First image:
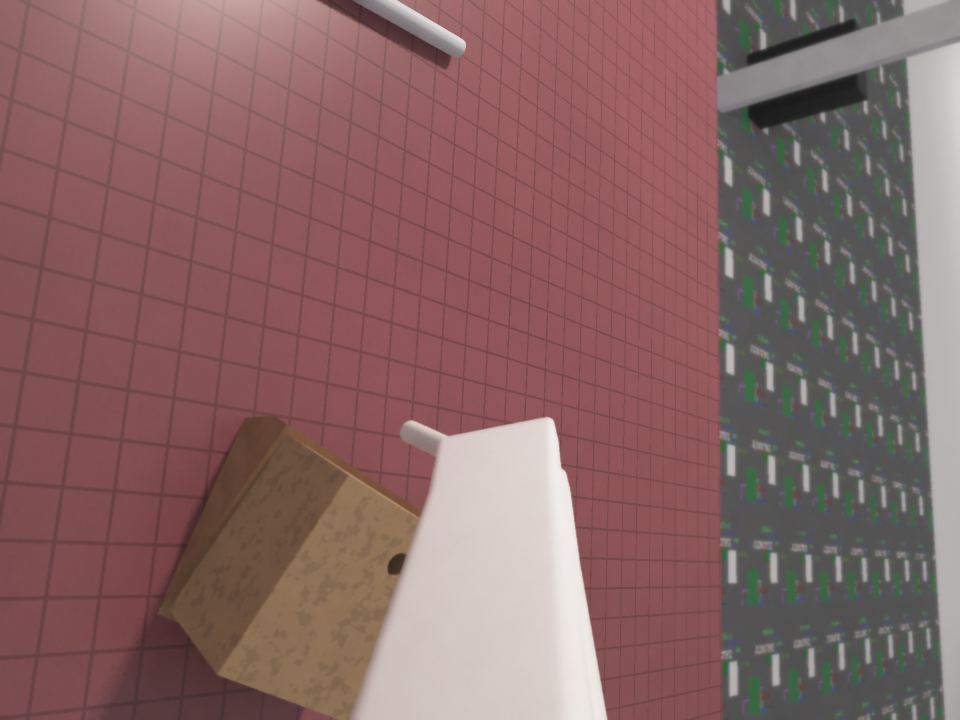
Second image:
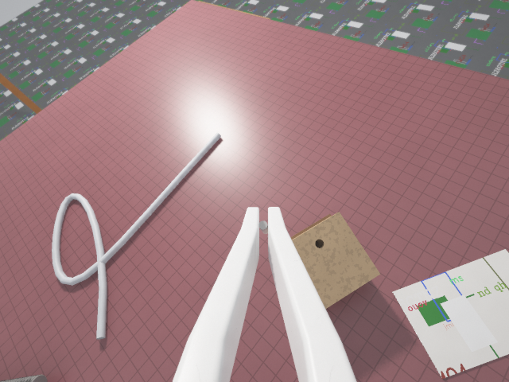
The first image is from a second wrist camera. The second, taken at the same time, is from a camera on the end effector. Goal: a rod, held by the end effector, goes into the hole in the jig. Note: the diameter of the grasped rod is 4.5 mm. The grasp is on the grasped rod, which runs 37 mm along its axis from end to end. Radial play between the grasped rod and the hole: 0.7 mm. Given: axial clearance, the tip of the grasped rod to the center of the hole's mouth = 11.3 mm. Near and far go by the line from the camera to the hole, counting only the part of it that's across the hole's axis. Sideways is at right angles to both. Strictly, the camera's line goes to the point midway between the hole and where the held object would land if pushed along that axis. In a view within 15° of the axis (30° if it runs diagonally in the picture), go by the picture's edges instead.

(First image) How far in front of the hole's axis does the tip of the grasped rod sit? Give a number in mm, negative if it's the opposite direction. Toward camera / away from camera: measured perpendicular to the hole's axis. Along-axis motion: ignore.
27.4
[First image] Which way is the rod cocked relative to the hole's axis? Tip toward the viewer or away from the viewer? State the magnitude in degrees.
away, 2°
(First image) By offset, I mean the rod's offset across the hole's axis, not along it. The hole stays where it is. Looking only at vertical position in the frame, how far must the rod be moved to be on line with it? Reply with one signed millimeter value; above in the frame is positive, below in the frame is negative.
-25.2 mm
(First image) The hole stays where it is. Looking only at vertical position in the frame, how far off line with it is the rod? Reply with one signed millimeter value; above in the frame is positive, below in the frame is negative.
+25.2 mm
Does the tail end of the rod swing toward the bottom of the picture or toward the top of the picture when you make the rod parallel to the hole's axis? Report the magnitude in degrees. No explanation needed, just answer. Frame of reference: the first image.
down, 1°
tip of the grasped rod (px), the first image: (409, 431)
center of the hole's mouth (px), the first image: (398, 565)
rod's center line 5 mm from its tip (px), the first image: (422, 437)
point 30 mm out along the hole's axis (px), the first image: (477, 625)
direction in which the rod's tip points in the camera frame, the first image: [-0.60, -0.18, 0.78]
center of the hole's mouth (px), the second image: (319, 243)
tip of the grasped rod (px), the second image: (265, 230)
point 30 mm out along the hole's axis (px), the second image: (329, 242)
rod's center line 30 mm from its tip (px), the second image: (263, 226)
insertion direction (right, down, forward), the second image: [0.03, 0.22, 0.97]
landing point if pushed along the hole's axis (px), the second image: (265, 231)
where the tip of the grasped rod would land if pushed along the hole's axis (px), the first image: (380, 416)
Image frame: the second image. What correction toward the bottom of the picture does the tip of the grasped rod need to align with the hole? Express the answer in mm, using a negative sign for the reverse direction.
8.1
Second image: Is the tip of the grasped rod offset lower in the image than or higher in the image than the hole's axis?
higher
